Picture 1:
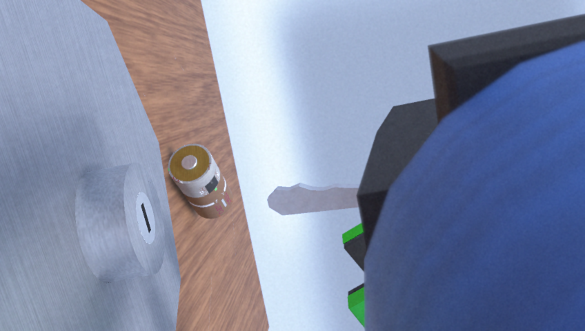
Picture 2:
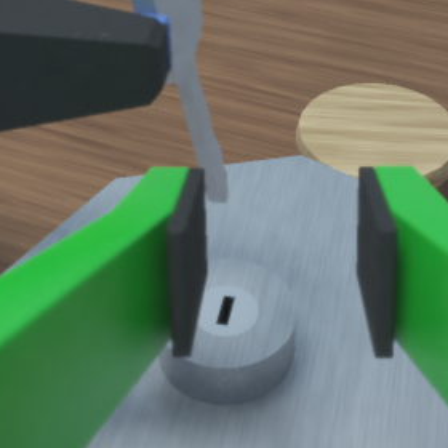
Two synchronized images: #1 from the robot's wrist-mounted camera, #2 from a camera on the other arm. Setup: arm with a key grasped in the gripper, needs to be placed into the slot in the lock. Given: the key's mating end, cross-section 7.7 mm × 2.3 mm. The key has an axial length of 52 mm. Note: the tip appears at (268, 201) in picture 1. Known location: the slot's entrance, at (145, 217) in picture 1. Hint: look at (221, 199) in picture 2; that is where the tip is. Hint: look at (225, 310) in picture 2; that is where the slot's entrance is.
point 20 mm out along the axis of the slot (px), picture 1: (220, 204)
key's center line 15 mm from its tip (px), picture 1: (325, 194)
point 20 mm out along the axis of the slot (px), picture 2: (224, 241)
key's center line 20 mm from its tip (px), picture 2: (197, 108)
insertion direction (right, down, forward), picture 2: [0.00, 0.74, 0.67]
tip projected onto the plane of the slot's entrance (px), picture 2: (223, 316)
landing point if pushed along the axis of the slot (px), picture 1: (147, 224)
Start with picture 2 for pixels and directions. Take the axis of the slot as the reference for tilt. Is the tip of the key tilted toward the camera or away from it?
toward
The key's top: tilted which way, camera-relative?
Away from the camera.
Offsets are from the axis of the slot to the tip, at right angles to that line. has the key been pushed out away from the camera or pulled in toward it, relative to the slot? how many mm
pulled in toward the camera, 2 mm
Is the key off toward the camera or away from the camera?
toward the camera
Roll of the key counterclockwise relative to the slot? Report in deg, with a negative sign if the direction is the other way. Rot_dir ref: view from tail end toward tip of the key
+3
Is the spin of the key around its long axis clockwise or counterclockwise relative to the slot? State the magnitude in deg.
3° counterclockwise
